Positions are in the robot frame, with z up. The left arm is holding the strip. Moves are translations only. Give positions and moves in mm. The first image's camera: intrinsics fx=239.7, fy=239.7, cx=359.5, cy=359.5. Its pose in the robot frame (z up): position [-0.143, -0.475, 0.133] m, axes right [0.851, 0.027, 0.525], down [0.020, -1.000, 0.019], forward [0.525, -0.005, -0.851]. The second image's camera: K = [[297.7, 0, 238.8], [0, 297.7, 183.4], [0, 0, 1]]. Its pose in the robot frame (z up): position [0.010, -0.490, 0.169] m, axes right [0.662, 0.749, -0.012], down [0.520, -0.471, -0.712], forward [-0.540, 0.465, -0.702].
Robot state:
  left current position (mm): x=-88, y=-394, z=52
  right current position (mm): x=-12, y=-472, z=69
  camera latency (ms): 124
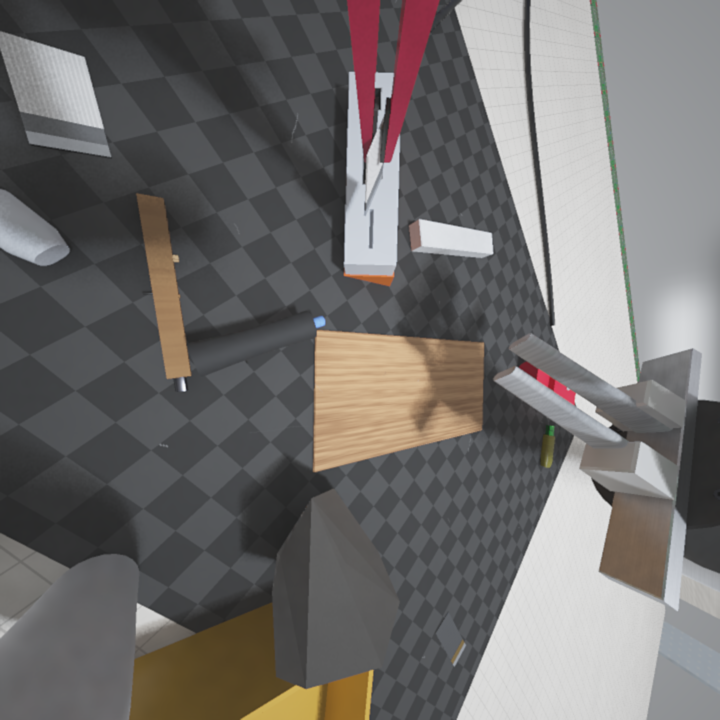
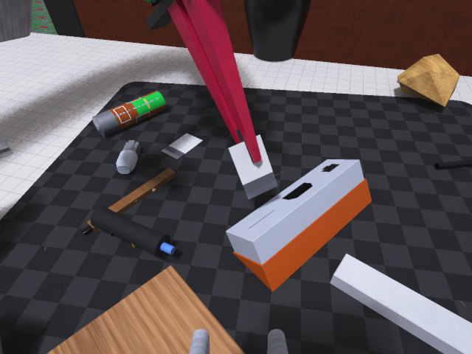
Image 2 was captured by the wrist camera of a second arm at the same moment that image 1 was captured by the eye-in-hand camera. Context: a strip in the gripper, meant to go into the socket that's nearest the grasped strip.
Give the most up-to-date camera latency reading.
124 ms
